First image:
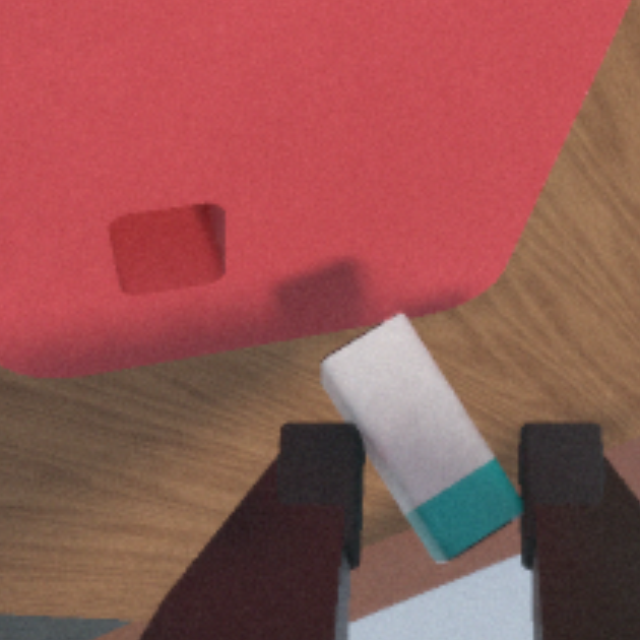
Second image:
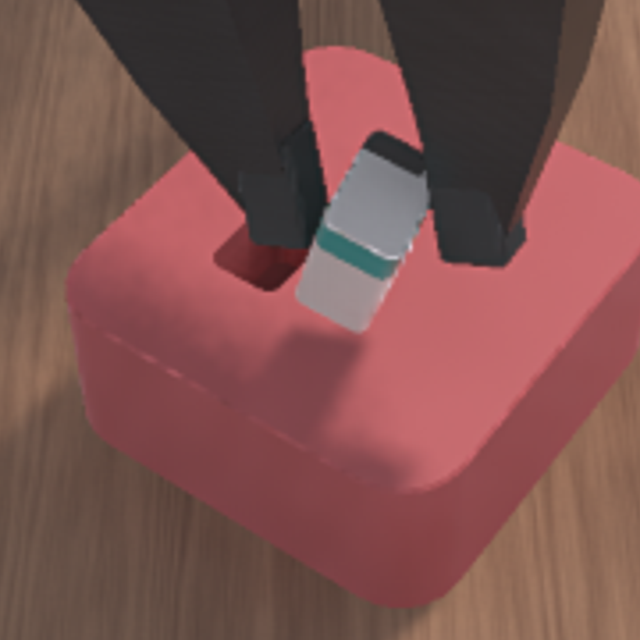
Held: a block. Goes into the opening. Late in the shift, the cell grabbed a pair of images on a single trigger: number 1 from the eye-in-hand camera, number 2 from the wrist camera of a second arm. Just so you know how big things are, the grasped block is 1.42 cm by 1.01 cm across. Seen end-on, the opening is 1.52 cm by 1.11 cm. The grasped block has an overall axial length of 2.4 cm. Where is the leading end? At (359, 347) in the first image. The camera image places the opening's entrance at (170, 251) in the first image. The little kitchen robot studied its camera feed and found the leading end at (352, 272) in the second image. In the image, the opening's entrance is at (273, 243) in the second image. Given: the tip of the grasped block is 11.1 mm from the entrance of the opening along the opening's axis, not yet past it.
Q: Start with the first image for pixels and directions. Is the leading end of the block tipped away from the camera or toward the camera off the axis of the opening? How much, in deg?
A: 14 deg toward
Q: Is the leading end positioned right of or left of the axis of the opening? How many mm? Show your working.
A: Leading end at (359, 347), opening at (170, 251)
Gap along the axis ≈ 11.1 mm
Pushed straight in, it lands at (332, 257)
Its miss has a component of 154.2 px right
Scale that way ≈ 9.55 px/mm
Offset = 154.2 / 9.55 = 16.1 mm
=> 16.1 mm right
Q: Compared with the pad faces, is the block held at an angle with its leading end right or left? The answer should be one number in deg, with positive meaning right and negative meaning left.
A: -32
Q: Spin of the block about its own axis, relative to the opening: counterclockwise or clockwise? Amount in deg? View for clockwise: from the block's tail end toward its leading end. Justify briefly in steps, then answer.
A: Across its leading end, its midline runs from (319, 371) to (398, 323)
Matched to the opening, that would run from (319, 369) to (397, 325)
So it's rolled about 10° counterclockwise
=> 10 deg counterclockwise
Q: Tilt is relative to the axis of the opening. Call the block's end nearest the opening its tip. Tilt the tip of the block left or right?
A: Right
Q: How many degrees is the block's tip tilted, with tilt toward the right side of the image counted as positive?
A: -17°
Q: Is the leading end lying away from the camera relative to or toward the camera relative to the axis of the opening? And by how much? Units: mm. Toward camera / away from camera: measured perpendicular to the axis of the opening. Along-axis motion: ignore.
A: 8.9 mm away
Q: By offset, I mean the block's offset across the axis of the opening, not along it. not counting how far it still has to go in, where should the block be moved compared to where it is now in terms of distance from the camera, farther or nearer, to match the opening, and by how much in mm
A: nearer, 8.9 mm
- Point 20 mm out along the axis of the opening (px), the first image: (216, 432)
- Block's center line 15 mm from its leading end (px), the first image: (433, 464)
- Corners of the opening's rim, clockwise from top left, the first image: (105, 216), (225, 200), (225, 281), (121, 297)
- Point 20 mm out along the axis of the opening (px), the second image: (267, 137)
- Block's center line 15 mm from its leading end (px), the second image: (372, 225)
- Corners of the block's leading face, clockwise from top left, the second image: (341, 208), (412, 245), (362, 337), (290, 299)
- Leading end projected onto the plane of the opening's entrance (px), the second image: (352, 329)
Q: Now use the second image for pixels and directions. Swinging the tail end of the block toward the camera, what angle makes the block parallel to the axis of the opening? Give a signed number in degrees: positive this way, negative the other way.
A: -20
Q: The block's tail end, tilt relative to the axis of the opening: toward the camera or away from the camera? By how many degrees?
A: 20 deg toward
